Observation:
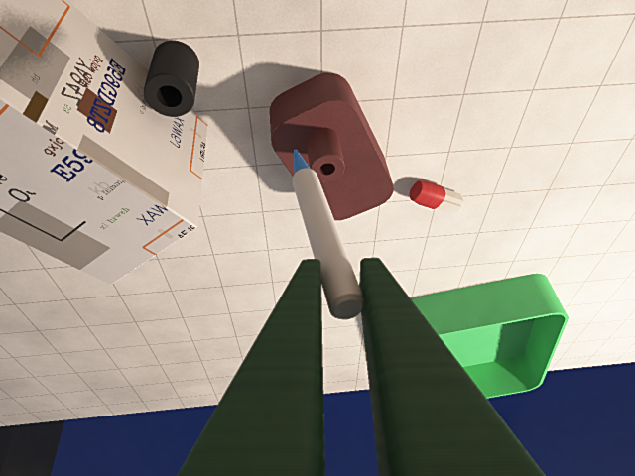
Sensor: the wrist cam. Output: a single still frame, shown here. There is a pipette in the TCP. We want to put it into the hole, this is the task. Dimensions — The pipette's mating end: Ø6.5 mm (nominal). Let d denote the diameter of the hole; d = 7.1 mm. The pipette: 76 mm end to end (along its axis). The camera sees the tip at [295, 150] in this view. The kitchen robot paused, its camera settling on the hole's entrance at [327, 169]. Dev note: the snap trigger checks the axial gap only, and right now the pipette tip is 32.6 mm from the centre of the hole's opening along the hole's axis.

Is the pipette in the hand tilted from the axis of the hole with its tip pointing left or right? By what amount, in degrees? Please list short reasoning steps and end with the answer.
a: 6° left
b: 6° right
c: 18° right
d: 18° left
Tip at [295, 150]
50 mm back along its center line: [324, 238]
If it were straight, that would be at [307, 263]
The difference has a component of 20.8 px right
At about 3.73 px/mm, that's 20.8 / 3.73 = 5.6 mm
Its back end leans asin(5.6 / 50) = 6° that way, so its tip points left
Answer: a

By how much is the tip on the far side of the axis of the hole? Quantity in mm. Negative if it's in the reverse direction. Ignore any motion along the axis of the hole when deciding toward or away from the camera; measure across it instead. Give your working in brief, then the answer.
Tip at [295, 150], hole at [327, 169]
Gap along the axis ≈ 32.6 mm
Pushed straight in, it lands at [289, 99]
Its miss has a component of 74.0 px to the near side
Scale that way ≈ 1.95 px/mm
Offset = 74.0 / 1.95 = 37.9 mm
Answer: -37.9

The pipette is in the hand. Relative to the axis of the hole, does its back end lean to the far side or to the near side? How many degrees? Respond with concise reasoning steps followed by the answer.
If it were straight, the pipette would be seen about 38° from end-on
It's seen about 29° from end-on
Its back end leans 38 - 29 = 9° to the near side, so its tip points to the far side
Answer: Near side, 9°

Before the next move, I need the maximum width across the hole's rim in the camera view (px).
16 px

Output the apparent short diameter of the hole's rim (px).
12 px

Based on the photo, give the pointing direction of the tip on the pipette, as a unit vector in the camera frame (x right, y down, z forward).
[-0.19, -0.61, 0.77]

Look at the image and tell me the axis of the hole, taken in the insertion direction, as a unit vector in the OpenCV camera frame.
[-0.10, -0.74, 0.66]

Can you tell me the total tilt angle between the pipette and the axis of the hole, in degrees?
11°
